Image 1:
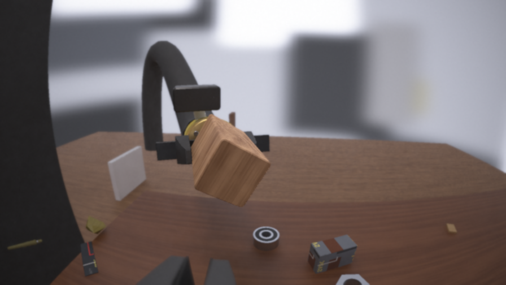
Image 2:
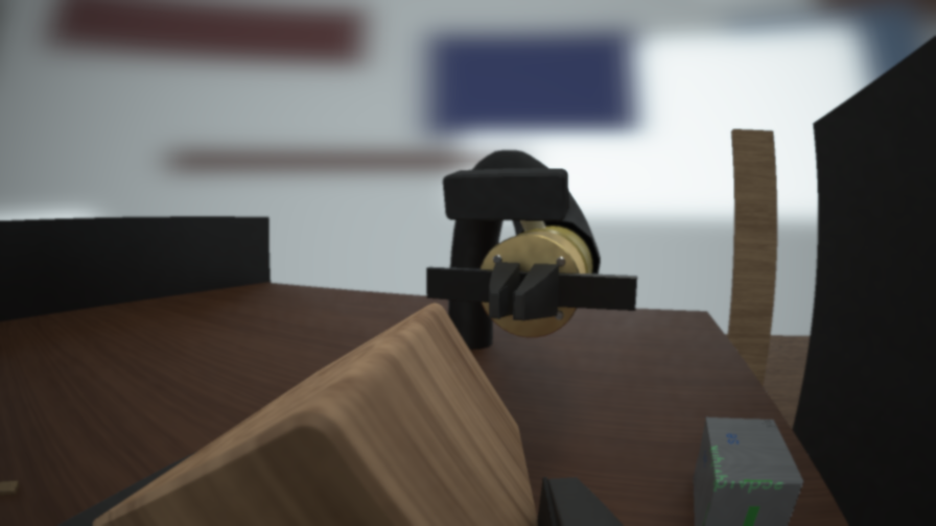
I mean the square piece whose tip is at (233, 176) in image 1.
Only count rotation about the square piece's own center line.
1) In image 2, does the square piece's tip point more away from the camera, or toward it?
Away
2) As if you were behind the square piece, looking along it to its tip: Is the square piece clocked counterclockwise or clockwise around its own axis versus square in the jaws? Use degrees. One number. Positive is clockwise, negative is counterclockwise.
-31
